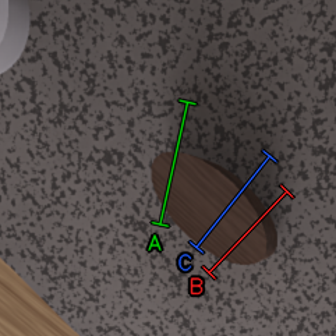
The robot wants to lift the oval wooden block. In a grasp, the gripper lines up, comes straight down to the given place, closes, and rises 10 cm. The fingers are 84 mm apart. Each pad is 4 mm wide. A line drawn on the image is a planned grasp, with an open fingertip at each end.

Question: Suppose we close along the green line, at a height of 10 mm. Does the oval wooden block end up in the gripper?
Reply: No
